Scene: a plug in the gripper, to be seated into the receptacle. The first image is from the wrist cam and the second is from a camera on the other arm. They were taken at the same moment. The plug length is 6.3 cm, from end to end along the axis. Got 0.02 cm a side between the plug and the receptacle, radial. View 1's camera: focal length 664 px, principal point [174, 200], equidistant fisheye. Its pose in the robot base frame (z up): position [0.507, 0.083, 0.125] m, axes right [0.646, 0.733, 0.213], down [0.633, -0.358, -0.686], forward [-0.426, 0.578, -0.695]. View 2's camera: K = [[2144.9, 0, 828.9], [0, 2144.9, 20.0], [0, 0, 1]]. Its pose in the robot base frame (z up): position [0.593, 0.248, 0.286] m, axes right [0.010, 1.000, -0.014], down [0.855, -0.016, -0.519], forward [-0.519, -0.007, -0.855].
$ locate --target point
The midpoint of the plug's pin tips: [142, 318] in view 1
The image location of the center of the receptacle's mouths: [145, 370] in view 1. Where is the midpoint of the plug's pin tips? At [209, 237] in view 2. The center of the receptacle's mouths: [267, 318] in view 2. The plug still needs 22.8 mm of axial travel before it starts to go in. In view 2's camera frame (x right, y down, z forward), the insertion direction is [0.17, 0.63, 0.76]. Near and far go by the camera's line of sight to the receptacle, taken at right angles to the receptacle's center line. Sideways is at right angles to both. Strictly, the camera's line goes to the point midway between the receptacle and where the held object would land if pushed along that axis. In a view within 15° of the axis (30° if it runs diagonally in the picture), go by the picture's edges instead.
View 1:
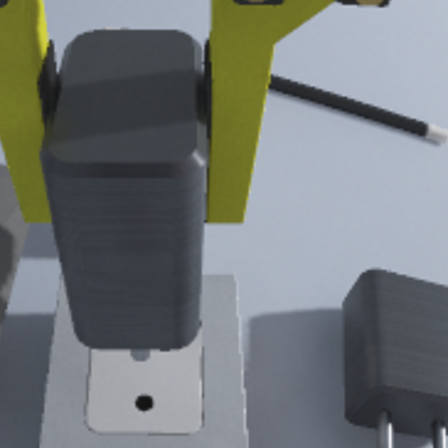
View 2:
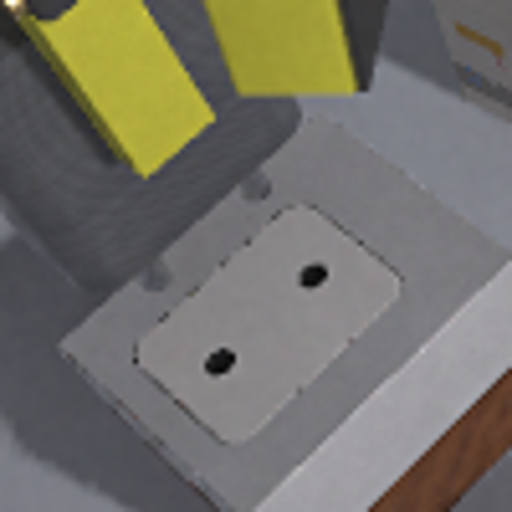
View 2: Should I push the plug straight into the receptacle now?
Yes. It's lined up and straight, so push it straight in.

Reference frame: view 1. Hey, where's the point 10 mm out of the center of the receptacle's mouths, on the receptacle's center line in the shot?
[144, 349]

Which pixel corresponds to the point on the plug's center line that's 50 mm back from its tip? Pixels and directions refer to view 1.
[131, 150]

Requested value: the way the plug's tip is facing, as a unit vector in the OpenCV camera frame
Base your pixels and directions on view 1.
[0.00, 0.70, 0.71]

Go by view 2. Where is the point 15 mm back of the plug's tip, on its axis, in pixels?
[168, 178]

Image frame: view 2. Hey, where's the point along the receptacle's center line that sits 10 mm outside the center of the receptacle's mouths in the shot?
[242, 284]

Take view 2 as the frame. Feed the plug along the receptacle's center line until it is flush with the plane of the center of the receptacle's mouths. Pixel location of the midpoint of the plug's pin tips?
[268, 318]

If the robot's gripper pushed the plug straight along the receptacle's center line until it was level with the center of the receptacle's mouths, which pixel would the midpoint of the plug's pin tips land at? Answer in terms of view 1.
[145, 369]
